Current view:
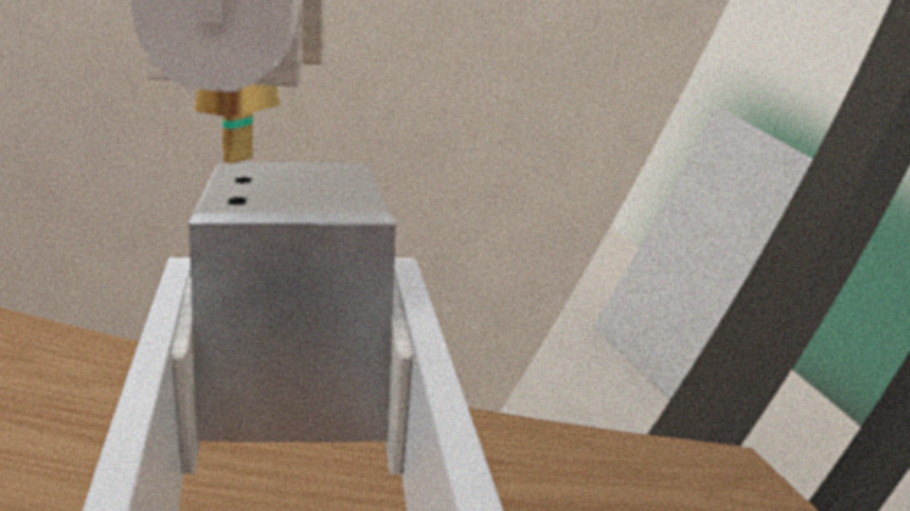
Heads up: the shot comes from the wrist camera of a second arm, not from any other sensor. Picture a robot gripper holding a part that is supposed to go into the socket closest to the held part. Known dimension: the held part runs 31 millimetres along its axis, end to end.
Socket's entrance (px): [237, 201]
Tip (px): [238, 159]
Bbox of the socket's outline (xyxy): [227, 196, 247, 205]
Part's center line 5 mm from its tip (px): [237, 122]
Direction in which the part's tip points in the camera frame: [-0.02, 0.96, 0.27]
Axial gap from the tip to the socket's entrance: 5 mm
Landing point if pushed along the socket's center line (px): [238, 201]
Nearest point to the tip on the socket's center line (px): [237, 159]
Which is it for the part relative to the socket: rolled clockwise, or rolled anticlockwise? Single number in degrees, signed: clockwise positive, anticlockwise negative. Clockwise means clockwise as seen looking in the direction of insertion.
37
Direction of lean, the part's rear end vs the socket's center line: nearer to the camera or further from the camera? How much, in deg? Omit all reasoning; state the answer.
Nearer, 5°
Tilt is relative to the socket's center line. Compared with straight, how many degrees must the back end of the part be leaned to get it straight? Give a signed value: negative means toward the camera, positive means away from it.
+5°
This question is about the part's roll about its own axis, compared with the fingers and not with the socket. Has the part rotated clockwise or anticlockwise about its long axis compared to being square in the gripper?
Clockwise
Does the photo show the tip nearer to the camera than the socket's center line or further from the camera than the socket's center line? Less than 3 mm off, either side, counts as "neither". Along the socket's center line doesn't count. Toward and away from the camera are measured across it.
neither
